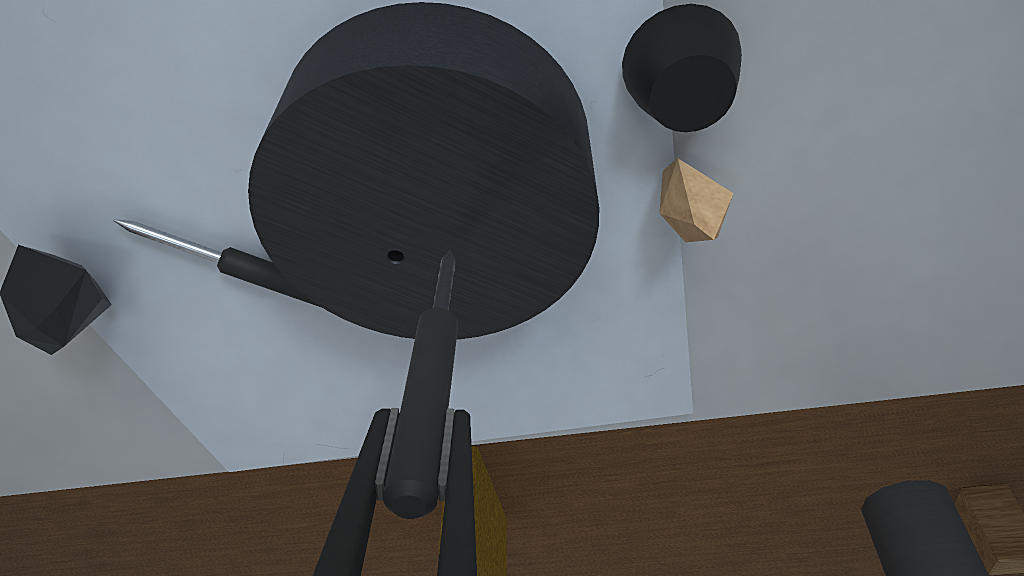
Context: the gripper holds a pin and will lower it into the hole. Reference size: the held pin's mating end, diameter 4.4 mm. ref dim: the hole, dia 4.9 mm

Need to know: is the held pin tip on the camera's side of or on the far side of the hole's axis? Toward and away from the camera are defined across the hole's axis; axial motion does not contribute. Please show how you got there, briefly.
Leading end at (450, 250), hole at (395, 257)
Gap along the axis ≈ 3.1 mm
Pushed straight in, it lands at (450, 244)
Its miss has a component of 20.4 px towards the camera
Scale that way ≈ 2.31 px/mm
Offset = 20.4 / 2.31 = 8.8 mm
Answer: Camera's side
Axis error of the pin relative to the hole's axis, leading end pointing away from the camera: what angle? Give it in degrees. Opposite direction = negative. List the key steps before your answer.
Leading end at (450, 250)
50 mm back along its center line: (435, 343)
If it were straight, that would be at (438, 375)
The difference has a component of 27.2 px towards the camera
At about 2.46 px/mm, that's 27.2 / 2.46 = 11.1 mm
Its back end leans asin(11.1 / 50) = 13° that way, so its leading end points away from the camera
Answer: 13
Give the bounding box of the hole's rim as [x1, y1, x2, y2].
[388, 251, 403, 262]
